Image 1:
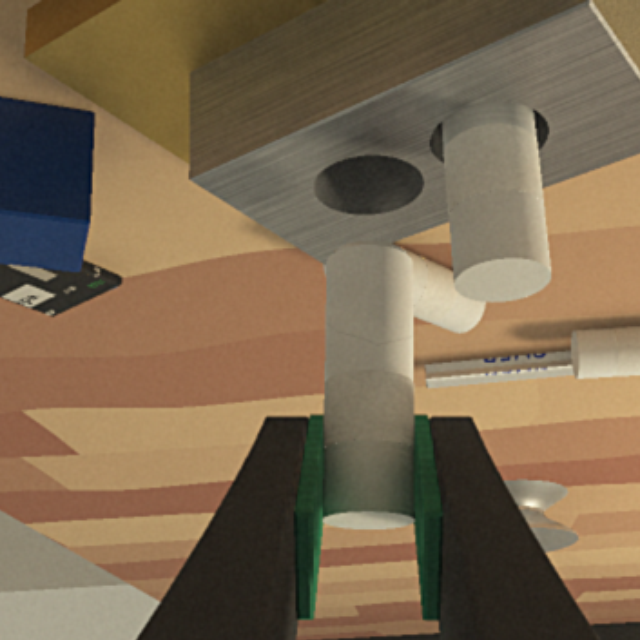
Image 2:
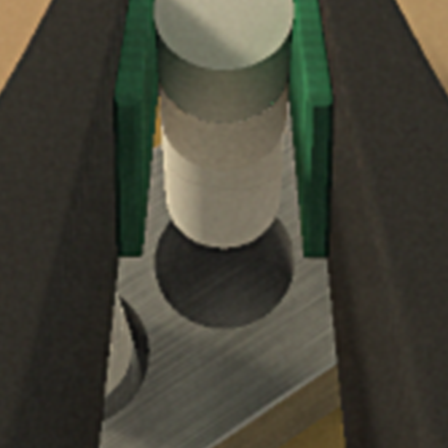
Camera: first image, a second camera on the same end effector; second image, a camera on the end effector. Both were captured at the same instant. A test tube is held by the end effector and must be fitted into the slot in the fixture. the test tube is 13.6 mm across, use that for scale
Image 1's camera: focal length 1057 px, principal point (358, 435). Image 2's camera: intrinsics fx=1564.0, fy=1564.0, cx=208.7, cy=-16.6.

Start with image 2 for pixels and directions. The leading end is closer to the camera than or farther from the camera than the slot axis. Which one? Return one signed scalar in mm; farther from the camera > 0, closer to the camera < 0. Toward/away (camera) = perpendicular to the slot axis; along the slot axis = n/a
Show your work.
Image 2: leading end at (223, 198), slot at (224, 260)
Image 1: leading end at (369, 258), slot at (368, 186)
Let g be the gap along the axis, d the offset away from image 2's camera, and s the offset to the right in image 2
s ≈ 0.8 mm
In image 2 it looks 7.3 mm out along the axis: 0.36 g + 0.93 d - 0.01 s = 7.3
In image 1 it looks 11.0 mm out along the axis: 0.85 g + 0.52 d + 0.05 s = 11.0
Solving: g = 10.6 mm, d = 3.8 mm
Answer: 3.8

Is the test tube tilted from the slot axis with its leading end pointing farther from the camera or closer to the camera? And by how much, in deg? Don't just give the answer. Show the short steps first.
Leading end at (223, 198)
30 mm back along its center line: (223, 72)
If it were straight, that would be at (209, 83)
The difference has a component of 9.5 px farther from the camera
At about 8.57 px/mm, that's 9.5 / 8.57 = 1.1 mm
Its rear end leans asin(1.1 / 30) = 2° that way, so its leading end points closer to the camera
Answer: closer, 2 degrees

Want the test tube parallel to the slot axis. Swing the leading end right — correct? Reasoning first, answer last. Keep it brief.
Leading end at (223, 198)
30 mm back along its center line: (223, 72)
If it were straight, that would be at (209, 83)
The difference has a component of 15.7 px right
At about 9.65 px/mm, that's 15.7 / 9.65 = 1.6 mm
Its rear end leans asin(1.6 / 30) = 3° that way, so its leading end points left
Answer: yes
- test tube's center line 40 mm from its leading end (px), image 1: (368, 505)
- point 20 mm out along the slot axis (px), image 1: (374, 301)
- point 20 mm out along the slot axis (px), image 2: (216, 197)
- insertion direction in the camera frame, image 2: [0.06, 0.51, 0.86]
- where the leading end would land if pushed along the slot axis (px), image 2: (227, 231)
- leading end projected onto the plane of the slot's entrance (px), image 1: (366, 199)
